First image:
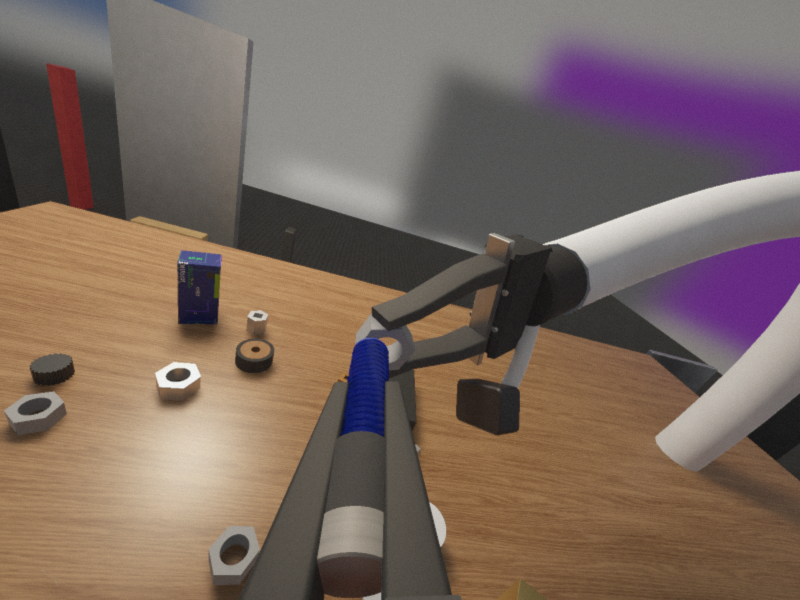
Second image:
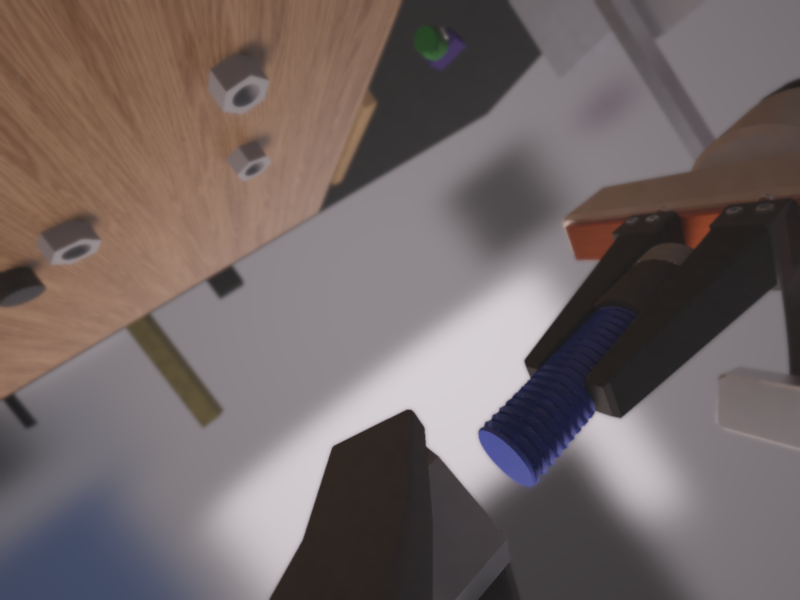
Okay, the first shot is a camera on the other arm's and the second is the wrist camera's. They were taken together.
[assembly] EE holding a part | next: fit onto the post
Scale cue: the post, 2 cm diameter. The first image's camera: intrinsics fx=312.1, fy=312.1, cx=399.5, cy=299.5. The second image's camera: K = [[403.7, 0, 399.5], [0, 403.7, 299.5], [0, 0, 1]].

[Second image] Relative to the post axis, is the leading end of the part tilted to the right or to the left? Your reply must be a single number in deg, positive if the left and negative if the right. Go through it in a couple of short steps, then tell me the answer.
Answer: Leading end at (452, 488)
10 mm back along its center line: (419, 522)
If it were straight, that would be at (419, 522)
The difference has a component of 0.2 px to the left
At about 5.12 px/mm, that's 0.2 / 5.12 = 0.0 mm
Its tail end leans asin(0.0 / 10) = 0° that way
So: 0
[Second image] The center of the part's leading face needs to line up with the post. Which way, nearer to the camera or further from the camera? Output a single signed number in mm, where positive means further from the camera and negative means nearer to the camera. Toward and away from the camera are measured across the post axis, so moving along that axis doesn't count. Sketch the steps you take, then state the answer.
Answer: The second image: leading end at (452, 488), post at (503, 457)
The first image: leading end at (385, 350), post at (370, 352)
Let g be the gap along the axis, d the offset away from the second image's camera, and s the offset to the right in the second image
s ≈ -3.7 mm
In the second image it looks 12.9 mm out along the axis: 0.94 g + 0.34 d + 0.01 s = 12.9
In the first image it looks 9.0 mm across the axis (right is positive): -0.76 d + 0.66 s = 9.0
Solving: g = 19.2 mm, d = -15.1 mm
So: 15.1
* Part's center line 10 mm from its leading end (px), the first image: (384, 340)
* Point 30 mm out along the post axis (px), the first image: (373, 322)
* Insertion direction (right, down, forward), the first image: [0.03, 0.46, -0.89]
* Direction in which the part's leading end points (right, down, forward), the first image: [0.10, 0.51, -0.85]
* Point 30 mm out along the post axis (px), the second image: (422, 545)
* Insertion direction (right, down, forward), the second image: [0.74, -0.54, 0.39]
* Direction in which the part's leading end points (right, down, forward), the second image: [0.75, -0.59, 0.32]
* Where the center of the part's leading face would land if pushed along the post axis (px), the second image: (507, 431)
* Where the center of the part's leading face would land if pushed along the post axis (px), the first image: (385, 371)
